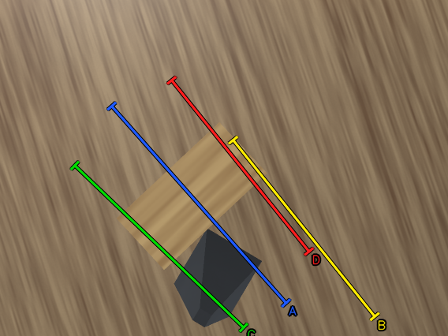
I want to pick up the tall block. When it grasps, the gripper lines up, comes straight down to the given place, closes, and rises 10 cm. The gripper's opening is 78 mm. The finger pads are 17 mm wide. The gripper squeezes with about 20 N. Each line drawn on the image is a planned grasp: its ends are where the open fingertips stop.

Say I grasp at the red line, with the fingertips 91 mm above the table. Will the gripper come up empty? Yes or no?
No
